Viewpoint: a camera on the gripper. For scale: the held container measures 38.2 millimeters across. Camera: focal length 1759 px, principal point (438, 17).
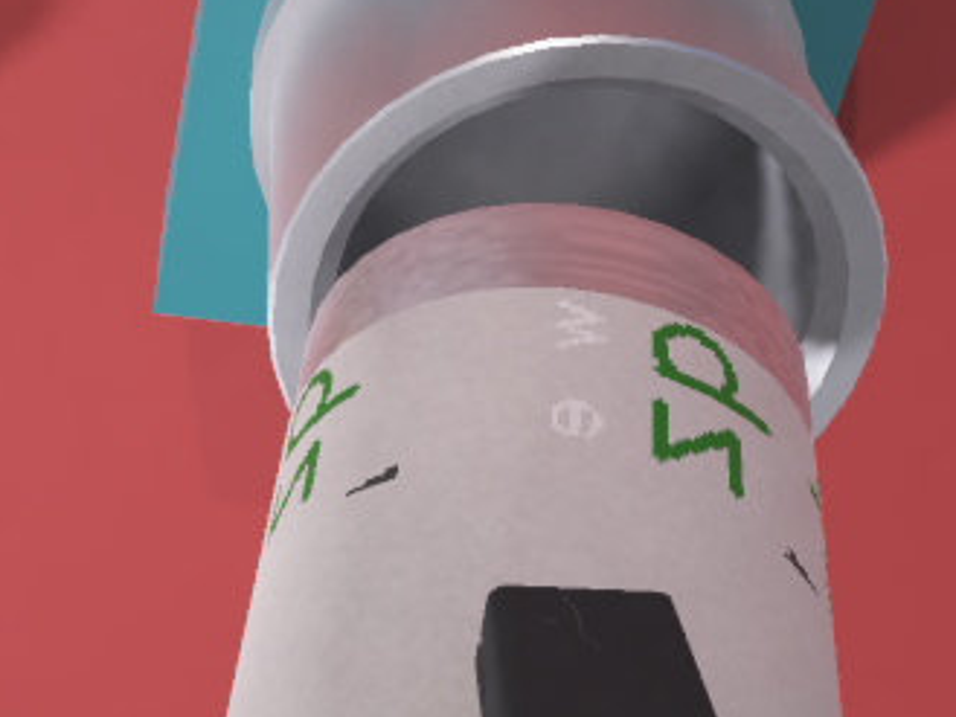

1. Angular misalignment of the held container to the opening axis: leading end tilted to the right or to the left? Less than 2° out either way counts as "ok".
Right
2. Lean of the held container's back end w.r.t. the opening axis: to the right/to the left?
Left
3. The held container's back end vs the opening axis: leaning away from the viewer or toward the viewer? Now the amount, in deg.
Away, 8°
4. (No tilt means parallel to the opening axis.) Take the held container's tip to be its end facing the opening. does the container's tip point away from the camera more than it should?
no
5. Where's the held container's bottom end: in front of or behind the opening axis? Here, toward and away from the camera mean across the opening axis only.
In front
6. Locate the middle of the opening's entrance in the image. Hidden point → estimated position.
(581, 316)
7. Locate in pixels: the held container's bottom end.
(554, 370)
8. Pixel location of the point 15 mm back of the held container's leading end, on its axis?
(544, 530)
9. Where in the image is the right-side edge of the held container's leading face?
(777, 354)
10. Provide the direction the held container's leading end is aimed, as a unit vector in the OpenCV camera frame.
[0.10, -0.59, 0.80]
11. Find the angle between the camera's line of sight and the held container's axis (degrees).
47°
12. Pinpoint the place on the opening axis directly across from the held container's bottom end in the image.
(596, 374)
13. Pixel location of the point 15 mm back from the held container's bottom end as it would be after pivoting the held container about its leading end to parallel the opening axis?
(583, 504)
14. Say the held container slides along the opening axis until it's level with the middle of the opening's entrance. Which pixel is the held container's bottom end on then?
(541, 312)
